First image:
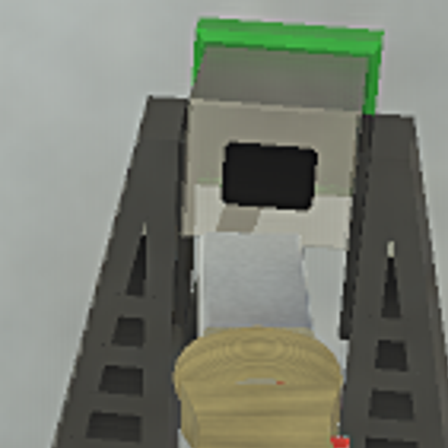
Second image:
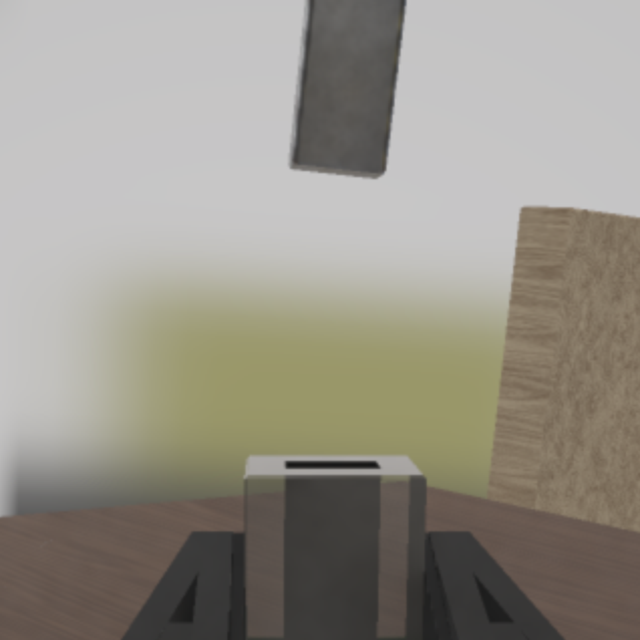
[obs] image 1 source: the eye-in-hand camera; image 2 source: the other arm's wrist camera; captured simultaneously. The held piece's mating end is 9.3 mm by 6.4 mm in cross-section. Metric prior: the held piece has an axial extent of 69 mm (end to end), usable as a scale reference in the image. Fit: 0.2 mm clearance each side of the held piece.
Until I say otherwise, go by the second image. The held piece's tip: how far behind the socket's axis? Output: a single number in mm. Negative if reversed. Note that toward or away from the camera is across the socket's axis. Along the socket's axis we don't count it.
1
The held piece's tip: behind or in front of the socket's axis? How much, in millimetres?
behind, 1 mm
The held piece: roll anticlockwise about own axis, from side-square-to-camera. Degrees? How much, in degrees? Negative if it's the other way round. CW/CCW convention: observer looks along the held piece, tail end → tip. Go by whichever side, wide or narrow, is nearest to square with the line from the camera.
5
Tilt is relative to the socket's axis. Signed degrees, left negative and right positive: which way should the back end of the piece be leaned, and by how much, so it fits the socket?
-6°
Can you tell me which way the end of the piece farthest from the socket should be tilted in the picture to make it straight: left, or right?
Left
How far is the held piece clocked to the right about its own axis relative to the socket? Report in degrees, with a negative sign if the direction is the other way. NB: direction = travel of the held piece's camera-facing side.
3
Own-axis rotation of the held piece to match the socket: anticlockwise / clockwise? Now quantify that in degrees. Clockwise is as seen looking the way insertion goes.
clockwise, 3 degrees
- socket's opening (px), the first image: (268, 176)
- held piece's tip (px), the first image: (249, 264)
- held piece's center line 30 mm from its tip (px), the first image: (259, 401)
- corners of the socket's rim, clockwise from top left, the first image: (224, 141), (318, 148), (312, 211), (220, 204)
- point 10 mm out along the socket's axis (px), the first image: (261, 208)
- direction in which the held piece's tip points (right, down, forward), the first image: [0.04, -0.52, 0.85]
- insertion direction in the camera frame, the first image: [0.14, -0.51, 0.85]
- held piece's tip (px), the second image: (335, 171)
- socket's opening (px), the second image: (331, 464)
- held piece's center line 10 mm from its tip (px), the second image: (347, 64)
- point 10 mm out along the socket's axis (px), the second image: (333, 366)
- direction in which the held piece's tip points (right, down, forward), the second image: [-0.10, 0.97, 0.23]
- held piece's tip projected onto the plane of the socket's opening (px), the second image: (332, 463)
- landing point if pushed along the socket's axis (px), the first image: (270, 164)
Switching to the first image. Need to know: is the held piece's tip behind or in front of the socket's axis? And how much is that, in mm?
in front, 1 mm
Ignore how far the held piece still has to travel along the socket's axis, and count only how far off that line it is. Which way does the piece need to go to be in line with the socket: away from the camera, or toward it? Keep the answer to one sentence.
It needs to go away from the camera.
